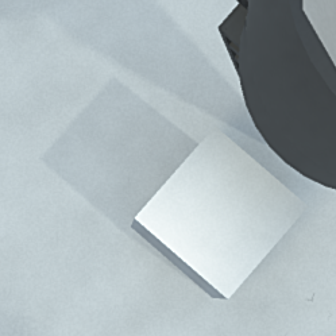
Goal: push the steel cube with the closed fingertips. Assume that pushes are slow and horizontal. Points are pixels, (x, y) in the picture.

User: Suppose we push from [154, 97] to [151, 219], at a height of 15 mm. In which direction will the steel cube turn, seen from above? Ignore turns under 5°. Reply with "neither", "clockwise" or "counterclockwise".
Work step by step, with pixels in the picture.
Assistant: In the picture, it goes mostly down.
The center of mass is at [213, 217].
The push's line passes left of the center of mass.
Pushing down, left of the center of mass, turns it counterclockwise.
Answer: counterclockwise
